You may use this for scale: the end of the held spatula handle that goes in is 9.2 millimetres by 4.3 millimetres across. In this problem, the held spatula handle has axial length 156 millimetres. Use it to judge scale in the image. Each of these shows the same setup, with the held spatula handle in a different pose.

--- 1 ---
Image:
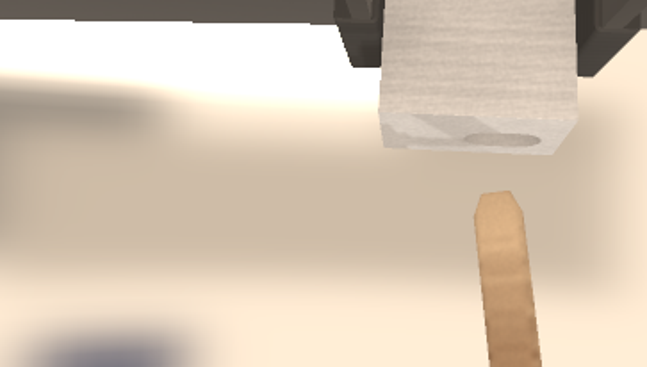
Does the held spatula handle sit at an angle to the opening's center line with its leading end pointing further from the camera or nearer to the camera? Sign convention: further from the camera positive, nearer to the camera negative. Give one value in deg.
-5
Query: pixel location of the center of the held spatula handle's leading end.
(495,192)
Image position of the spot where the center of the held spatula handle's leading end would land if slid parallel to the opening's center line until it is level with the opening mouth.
(496,144)
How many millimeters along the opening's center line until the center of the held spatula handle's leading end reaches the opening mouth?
9.1 mm

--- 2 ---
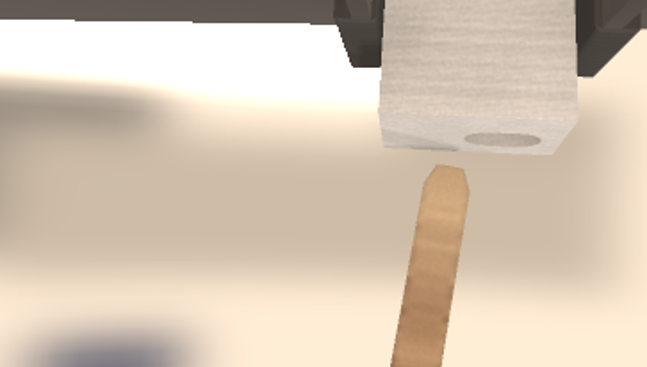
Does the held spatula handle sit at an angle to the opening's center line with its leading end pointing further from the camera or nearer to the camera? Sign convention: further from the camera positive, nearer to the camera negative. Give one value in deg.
-2
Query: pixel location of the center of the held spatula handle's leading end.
(450,167)
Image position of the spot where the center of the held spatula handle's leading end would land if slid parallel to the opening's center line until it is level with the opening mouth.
(450,151)
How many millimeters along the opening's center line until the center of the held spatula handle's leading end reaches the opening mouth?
3.3 mm

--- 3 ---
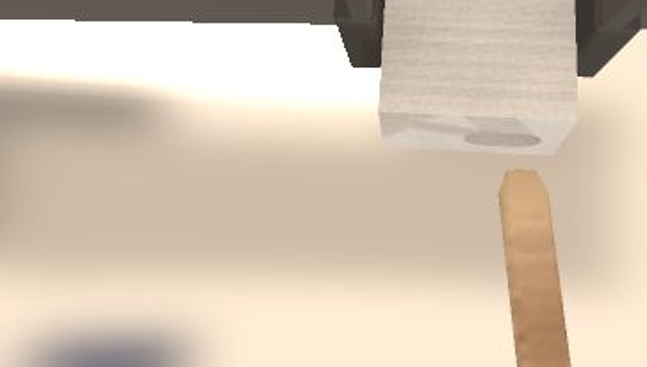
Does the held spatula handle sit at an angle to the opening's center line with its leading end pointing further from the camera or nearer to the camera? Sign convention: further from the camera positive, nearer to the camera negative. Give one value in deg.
1
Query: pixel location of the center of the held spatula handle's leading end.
(520,171)
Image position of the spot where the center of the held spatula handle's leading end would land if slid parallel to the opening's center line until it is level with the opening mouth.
(520,139)
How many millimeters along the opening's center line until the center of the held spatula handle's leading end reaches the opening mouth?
6.0 mm
